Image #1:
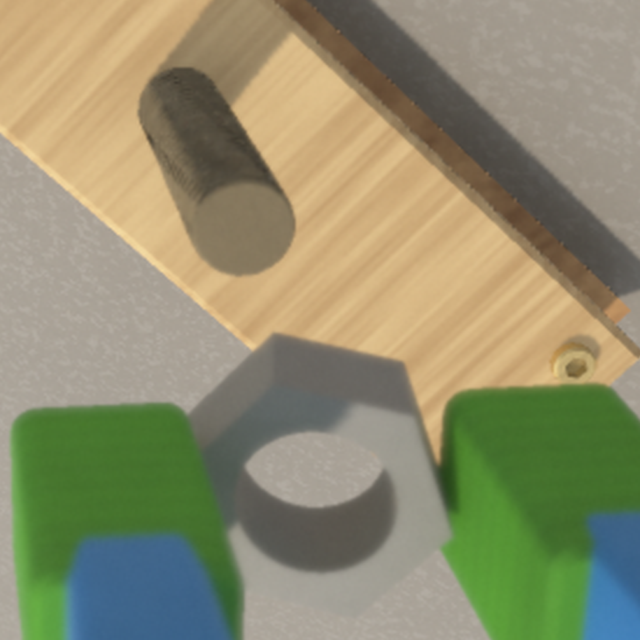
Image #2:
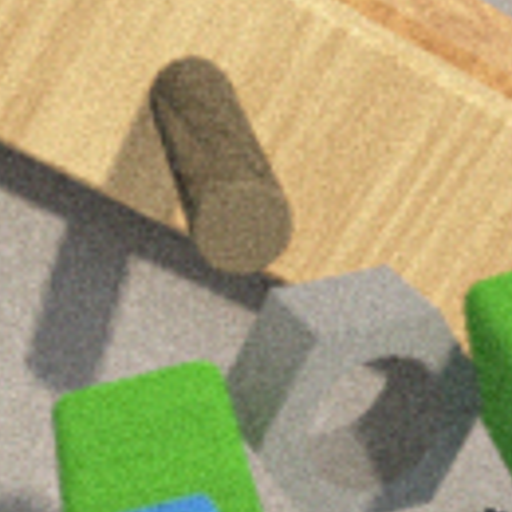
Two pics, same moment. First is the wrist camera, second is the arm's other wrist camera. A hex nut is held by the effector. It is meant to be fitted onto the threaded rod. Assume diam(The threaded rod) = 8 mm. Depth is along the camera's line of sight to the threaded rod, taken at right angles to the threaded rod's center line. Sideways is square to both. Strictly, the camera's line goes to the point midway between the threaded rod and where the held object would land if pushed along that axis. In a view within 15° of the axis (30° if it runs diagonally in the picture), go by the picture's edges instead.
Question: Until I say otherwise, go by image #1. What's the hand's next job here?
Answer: Swing the hex nut's back end 11° right and 6° farther from the camera, pivoting on its leading end. Shift the hex nut 0.23 cm right and 0.18 cm closer to the camera. Then push it straight on.
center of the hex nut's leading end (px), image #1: [312, 441]
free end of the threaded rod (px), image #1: [244, 229]
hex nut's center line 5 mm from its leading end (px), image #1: [314, 486]
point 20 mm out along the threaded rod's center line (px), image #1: [310, 353]
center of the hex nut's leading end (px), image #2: [327, 371]
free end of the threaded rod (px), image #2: [243, 230]
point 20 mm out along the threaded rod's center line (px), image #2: [295, 362]
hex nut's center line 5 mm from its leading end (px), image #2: [363, 409]
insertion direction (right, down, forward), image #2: [-0.04, -0.31, 0.95]
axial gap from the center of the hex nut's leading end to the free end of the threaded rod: 2.60 cm
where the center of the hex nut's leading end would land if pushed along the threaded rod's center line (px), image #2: [253, 195]
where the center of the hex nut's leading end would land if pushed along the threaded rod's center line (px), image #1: [227, 262]
